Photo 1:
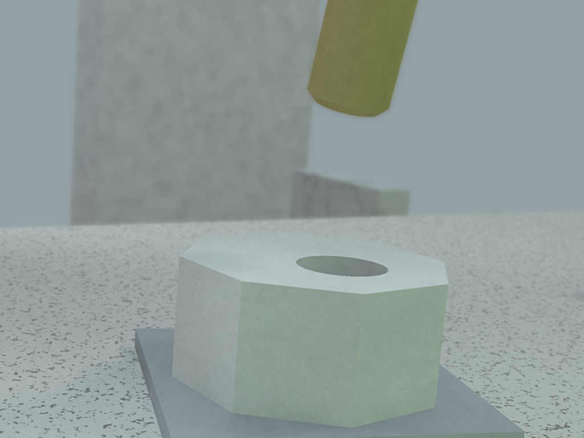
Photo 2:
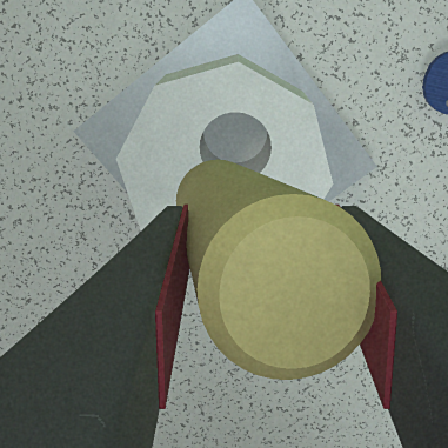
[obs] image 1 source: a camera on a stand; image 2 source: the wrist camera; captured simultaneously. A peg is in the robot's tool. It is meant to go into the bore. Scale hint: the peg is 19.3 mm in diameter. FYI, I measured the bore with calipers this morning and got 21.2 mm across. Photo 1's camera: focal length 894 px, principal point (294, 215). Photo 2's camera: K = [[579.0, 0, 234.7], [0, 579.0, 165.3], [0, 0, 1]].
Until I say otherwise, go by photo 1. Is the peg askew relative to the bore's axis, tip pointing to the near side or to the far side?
far side

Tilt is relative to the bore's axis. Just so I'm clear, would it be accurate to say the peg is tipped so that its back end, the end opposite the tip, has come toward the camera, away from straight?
Yes

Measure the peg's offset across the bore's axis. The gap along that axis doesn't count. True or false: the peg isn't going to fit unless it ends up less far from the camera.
True

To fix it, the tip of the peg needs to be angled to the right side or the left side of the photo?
It needs to be angled to the right side.
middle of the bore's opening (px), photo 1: (342, 265)
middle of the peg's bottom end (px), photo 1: (346, 106)
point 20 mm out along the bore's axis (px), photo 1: (349, 179)
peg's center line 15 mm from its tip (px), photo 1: (362, 42)
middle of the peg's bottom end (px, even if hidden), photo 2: (216, 199)
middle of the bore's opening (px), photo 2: (235, 147)
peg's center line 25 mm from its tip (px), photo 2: (229, 214)
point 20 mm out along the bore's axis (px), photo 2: (235, 165)
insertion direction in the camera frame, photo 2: [0.00, -0.27, 0.96]
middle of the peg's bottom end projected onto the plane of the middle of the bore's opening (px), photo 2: (220, 160)
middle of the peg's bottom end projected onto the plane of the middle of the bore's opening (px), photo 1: (332, 260)

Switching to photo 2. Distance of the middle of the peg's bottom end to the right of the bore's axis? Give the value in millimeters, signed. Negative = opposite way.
-4.4

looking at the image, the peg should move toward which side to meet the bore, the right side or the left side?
the right side
